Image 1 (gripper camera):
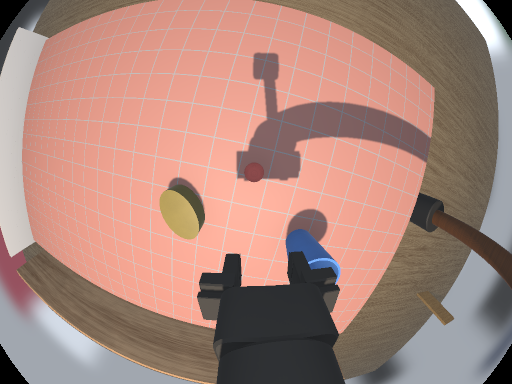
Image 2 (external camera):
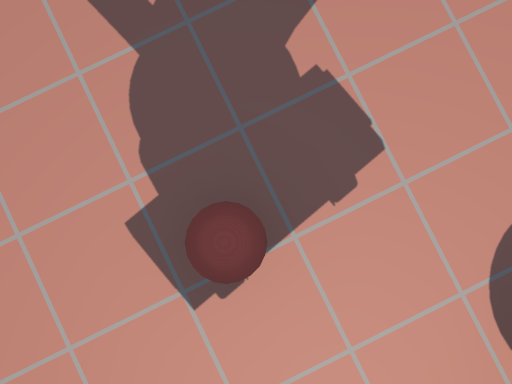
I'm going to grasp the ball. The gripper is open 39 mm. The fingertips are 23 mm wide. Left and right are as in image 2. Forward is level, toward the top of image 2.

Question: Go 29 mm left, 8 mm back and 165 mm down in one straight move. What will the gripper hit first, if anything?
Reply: Nothing
